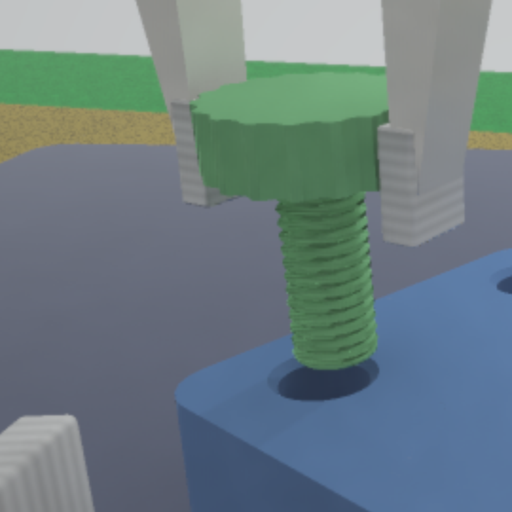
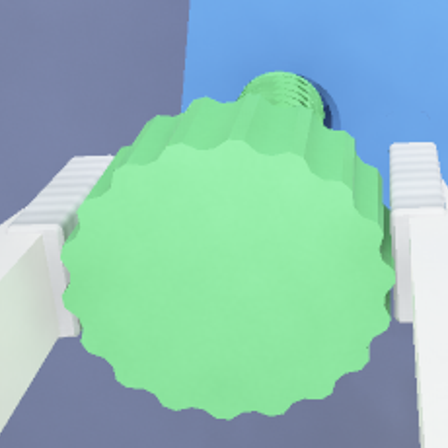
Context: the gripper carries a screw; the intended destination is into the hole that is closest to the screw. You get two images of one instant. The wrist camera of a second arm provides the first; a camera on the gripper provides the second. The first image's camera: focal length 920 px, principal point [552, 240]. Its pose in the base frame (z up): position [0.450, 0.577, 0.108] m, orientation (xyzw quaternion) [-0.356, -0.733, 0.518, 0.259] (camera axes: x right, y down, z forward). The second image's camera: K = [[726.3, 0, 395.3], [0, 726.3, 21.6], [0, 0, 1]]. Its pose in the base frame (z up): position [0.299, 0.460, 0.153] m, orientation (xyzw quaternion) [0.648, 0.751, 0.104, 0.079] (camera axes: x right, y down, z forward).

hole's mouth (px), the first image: [323, 374]
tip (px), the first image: [336, 350]
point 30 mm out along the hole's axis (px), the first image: [312, 220]
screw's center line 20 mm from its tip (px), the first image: [326, 252]
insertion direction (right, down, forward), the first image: [-0.01, 0.94, 0.33]
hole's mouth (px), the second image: [286, 124]
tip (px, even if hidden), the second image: [280, 110]
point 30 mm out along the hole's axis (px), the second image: [259, 206]
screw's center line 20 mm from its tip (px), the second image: [264, 165]
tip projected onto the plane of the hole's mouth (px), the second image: [283, 103]
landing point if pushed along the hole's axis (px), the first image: [337, 365]
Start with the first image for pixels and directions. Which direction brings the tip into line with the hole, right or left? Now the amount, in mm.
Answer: 3 mm left
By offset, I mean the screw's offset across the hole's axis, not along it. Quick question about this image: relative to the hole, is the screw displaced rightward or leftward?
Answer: It's displaced rightward.
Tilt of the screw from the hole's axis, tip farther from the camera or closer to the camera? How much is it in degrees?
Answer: 3° farther
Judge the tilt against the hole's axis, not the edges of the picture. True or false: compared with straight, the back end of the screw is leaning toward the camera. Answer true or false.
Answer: true
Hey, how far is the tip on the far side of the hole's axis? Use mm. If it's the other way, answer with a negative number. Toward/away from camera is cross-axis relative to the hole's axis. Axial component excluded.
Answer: +3
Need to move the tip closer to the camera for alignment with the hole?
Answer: yes
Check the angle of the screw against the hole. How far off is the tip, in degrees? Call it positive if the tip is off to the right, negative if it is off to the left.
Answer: +2°
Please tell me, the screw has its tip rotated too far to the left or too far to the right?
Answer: Too far to the right.
